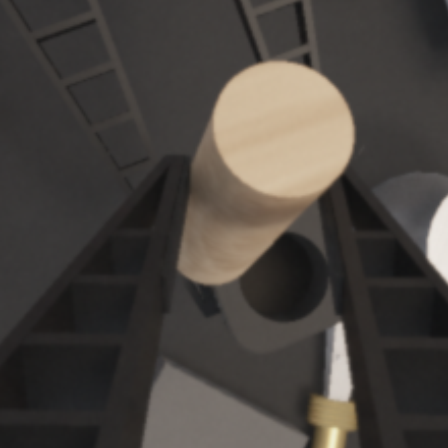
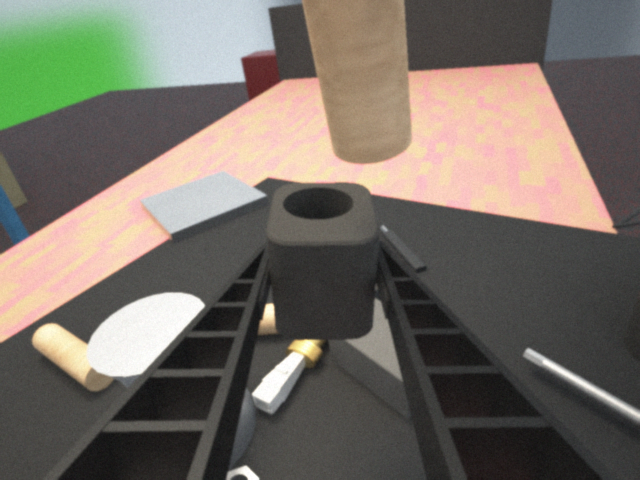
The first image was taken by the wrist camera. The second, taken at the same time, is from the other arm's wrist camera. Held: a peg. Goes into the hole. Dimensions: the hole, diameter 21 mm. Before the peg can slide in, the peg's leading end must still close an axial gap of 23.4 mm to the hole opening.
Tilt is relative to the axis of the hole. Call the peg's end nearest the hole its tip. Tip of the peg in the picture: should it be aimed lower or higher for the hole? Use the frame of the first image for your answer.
higher
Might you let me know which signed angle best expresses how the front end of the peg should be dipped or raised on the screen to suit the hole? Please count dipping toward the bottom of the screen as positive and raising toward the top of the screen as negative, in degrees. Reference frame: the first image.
-13°
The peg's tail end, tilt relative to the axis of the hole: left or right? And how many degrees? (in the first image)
6 degrees right
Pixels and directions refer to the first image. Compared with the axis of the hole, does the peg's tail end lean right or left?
right
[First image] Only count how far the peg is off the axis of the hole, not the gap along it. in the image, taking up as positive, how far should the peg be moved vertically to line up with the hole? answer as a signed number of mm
-9 mm
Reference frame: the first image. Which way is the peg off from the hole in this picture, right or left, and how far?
Left, 18 mm
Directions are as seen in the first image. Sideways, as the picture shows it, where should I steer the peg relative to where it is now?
Further right
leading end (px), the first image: (211, 238)
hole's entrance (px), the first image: (284, 276)
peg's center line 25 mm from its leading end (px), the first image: (231, 207)
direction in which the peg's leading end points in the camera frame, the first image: [-0.18, 0.32, 0.93]
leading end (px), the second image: (371, 142)
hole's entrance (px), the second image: (318, 202)
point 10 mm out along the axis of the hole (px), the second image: (317, 171)
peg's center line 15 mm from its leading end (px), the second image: (363, 80)
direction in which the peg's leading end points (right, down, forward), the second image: [0.20, 0.74, 0.65]
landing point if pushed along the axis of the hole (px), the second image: (367, 226)
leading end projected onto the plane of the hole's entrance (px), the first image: (208, 237)
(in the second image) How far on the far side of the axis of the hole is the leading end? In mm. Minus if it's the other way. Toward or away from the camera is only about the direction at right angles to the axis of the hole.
-14
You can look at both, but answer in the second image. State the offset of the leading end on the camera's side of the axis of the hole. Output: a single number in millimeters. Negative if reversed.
14
